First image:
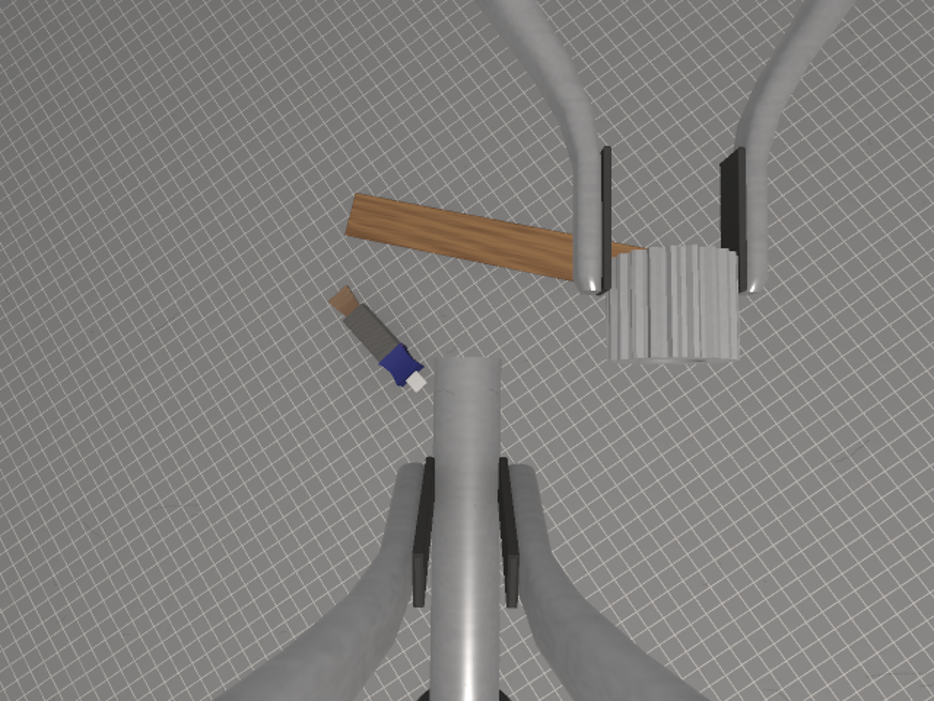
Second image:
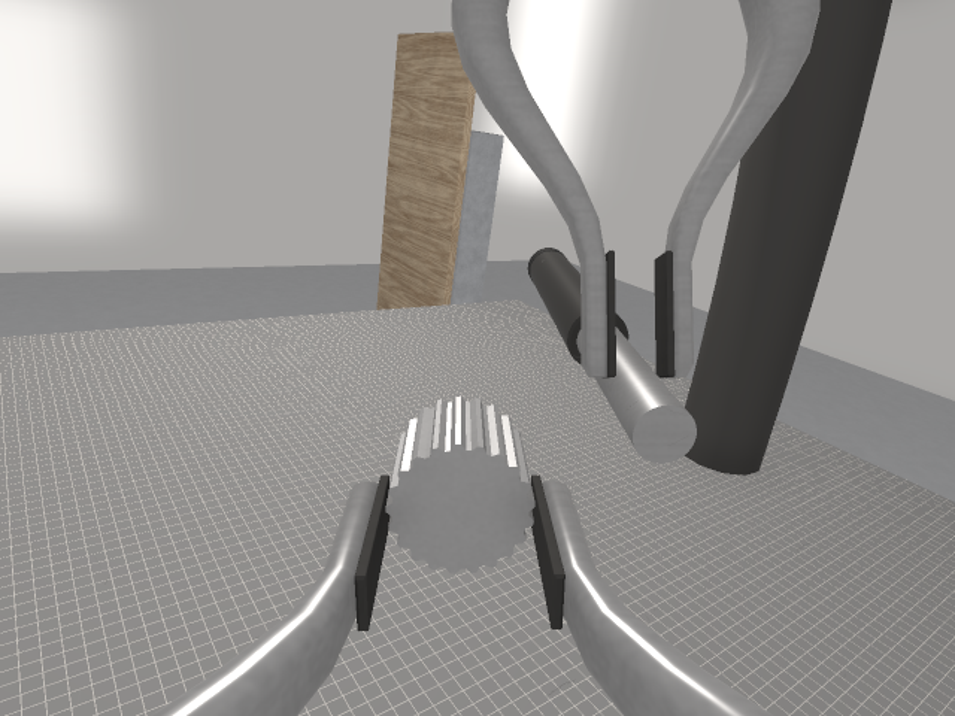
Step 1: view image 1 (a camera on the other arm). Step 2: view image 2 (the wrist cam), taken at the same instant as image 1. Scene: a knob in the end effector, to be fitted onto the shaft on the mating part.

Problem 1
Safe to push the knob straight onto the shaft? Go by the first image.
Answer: Not yet. Move the knob 26.8 mm left and 7.5 mm to the near side. Then guide it straight on.
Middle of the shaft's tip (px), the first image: (467, 359)
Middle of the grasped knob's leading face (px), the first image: (671, 361)
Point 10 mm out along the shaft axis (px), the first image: (468, 283)
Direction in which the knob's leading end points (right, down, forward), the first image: [-0.01, 1.00, -0.08]
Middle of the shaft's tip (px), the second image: (664, 434)
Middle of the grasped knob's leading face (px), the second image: (460, 454)
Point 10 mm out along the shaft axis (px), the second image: (690, 471)
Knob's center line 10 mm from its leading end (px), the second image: (460, 493)
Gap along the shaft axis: 0.1 mm
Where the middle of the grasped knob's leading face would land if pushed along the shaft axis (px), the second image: (460, 454)
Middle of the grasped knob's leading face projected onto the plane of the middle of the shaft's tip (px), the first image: (671, 362)
